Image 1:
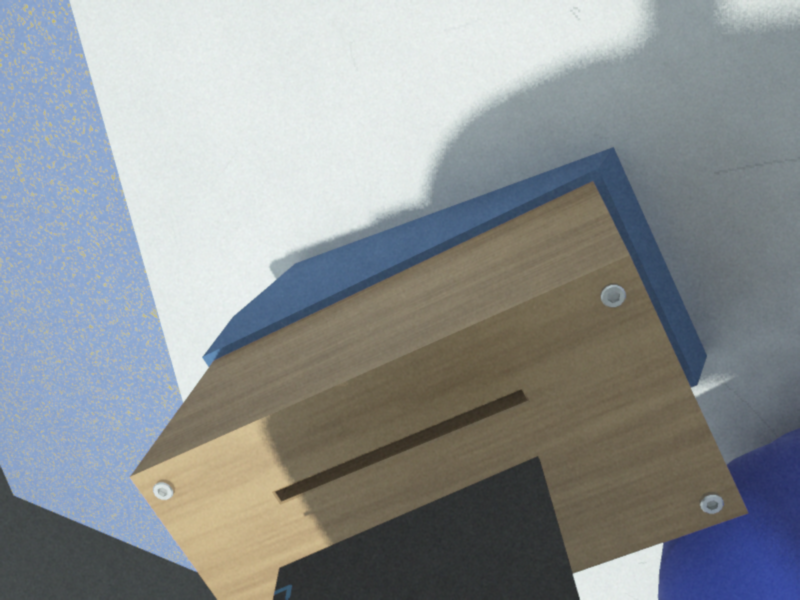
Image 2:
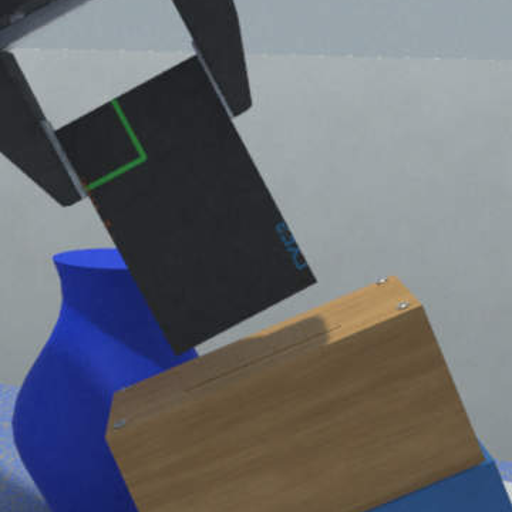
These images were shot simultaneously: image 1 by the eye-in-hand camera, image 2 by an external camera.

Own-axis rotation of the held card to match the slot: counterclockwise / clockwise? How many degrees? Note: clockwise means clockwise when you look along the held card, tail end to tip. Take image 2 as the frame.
1° counterclockwise

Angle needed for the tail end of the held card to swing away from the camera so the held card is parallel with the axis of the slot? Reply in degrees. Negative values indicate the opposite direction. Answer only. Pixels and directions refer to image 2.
-3

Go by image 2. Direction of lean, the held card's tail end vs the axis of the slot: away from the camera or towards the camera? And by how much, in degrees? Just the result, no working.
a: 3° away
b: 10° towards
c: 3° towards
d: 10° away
a

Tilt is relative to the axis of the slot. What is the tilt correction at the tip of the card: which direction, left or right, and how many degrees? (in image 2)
Left, 5°

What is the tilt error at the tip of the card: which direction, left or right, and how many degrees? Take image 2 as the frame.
Right, 5°

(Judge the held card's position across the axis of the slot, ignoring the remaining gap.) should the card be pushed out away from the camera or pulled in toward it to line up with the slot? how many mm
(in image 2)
pulled in toward the camera, 6.8 mm

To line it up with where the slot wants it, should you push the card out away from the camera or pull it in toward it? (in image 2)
Pull in
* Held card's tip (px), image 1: [405, 514]
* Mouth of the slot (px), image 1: [395, 449]
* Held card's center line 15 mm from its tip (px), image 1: [406, 568]
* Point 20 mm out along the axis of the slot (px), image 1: [383, 509]
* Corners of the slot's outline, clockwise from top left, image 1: [274, 492], [521, 390], [527, 401], [280, 502]
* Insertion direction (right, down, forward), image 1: [0.10, -0.36, 0.93]
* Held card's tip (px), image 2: [246, 319]
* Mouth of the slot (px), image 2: [262, 358]
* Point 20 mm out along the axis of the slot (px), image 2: [239, 303]
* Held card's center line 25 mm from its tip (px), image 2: [211, 254]
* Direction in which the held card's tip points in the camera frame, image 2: [0.47, 0.88, 0.09]
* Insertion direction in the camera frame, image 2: [0.39, 0.91, 0.14]
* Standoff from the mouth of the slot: 12.8 mm
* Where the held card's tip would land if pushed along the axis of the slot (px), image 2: [261, 353]
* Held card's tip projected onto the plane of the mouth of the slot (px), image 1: [411, 475]

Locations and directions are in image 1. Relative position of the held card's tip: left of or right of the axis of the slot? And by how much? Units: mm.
4.1 mm right

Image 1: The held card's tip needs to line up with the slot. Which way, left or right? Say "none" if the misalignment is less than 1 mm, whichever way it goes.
Left
